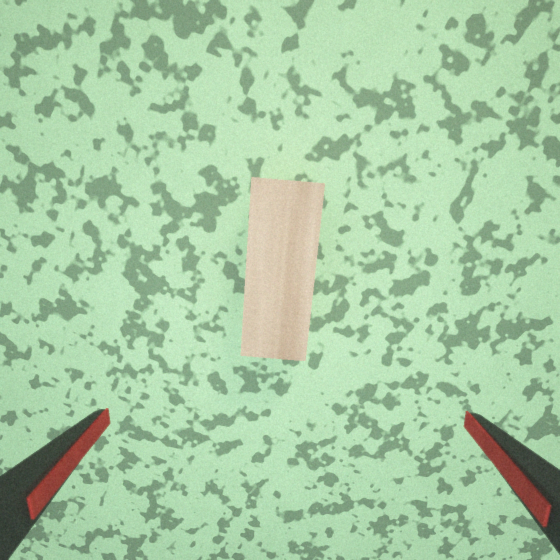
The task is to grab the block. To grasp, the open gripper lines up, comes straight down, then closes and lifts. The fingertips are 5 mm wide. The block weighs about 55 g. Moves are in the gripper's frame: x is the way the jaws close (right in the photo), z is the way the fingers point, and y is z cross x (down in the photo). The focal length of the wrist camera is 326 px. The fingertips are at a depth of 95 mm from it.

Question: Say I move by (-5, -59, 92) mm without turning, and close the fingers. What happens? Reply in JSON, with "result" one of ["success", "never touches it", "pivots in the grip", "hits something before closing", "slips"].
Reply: {"result": "success"}

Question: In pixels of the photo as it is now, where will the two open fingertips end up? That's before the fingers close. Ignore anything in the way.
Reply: (178, 206) and (374, 205)

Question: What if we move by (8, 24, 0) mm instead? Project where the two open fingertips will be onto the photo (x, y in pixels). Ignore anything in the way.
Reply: (142, 483) and (480, 488)

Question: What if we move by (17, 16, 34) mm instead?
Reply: (200, 398) and (457, 400)

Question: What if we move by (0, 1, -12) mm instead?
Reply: (86, 449) and (488, 453)

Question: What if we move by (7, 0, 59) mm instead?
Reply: (190, 336) and (412, 337)

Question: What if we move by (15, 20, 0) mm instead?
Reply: (166, 472) and (506, 476)

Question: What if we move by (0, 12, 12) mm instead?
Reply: (132, 425) and (440, 428)

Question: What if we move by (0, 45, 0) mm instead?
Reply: (126, 538) and (446, 543)

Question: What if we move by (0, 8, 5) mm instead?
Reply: (121, 427) and (452, 430)
